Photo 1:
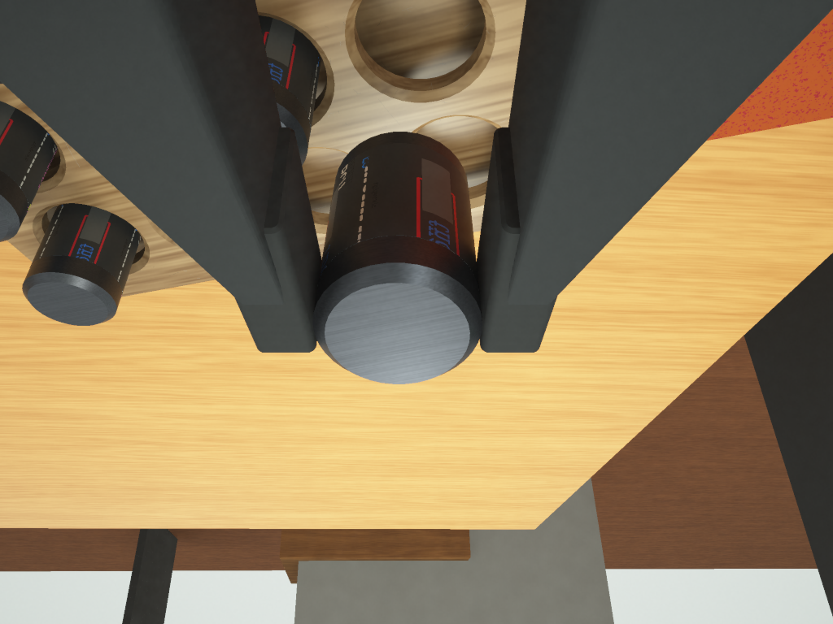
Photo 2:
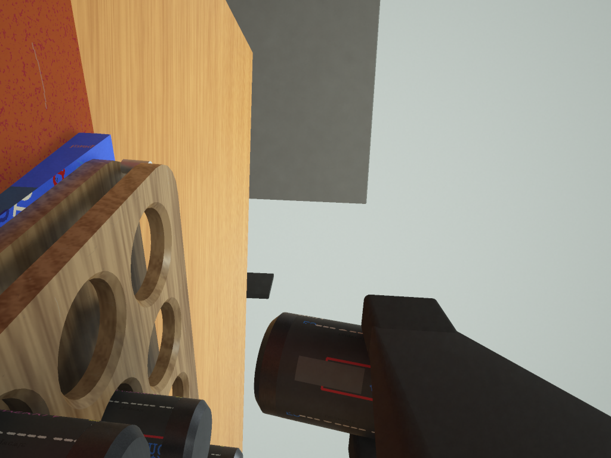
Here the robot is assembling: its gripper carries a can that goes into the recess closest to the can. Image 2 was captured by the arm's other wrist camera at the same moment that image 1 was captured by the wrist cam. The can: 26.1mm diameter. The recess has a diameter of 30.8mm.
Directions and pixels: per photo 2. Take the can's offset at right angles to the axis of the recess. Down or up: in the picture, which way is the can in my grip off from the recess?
down
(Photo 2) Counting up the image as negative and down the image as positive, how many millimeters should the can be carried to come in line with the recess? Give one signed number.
-1.1 mm
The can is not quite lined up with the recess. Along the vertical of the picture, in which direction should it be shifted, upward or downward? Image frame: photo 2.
Upward
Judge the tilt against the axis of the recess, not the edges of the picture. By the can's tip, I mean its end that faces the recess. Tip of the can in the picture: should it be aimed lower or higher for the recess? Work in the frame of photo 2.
lower
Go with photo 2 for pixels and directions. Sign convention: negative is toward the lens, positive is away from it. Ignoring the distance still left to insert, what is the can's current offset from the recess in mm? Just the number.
5.4
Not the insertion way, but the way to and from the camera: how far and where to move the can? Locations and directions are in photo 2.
5.4 mm closer to the camera
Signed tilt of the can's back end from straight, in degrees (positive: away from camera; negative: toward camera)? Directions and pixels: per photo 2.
-9°
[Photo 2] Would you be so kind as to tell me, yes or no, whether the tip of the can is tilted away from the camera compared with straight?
Yes
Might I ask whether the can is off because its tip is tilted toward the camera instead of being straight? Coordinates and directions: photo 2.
No
